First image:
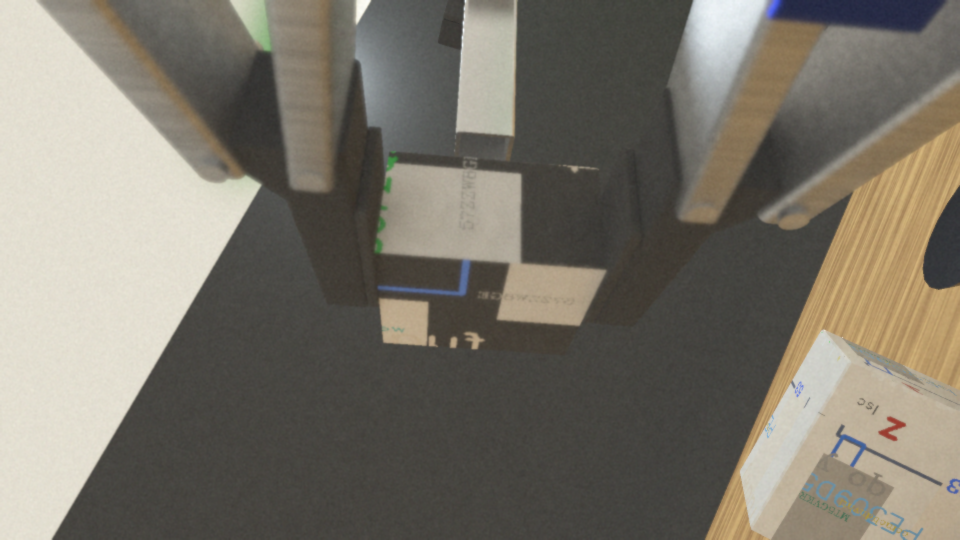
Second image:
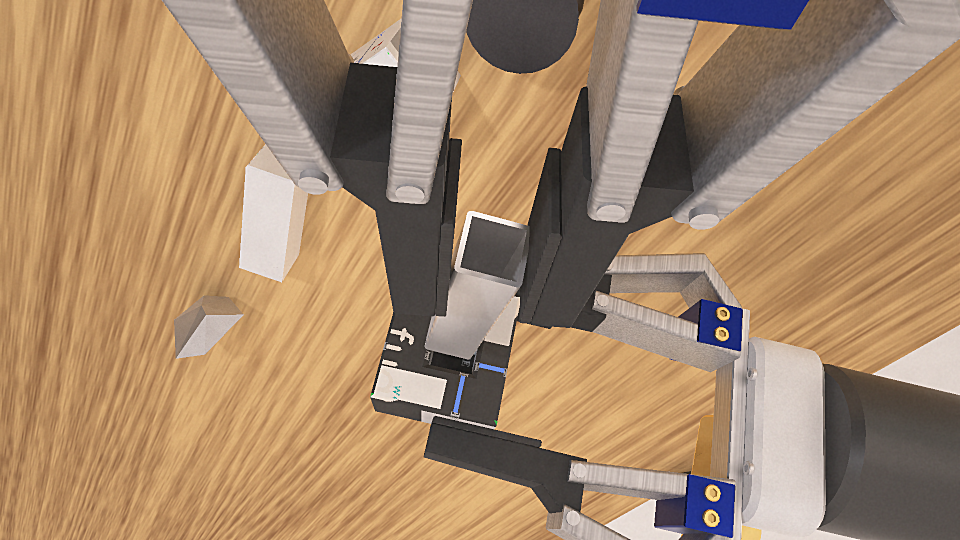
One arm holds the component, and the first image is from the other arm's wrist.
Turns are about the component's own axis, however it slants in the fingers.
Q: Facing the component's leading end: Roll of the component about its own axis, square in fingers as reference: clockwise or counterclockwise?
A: Counterclockwise

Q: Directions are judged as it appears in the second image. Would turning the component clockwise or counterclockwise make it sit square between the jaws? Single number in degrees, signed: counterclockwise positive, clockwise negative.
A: +8

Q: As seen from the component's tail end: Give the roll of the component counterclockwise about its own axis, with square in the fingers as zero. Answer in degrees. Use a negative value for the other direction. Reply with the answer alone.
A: -8

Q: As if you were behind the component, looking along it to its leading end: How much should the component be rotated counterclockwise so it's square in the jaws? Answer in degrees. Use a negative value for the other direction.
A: +8
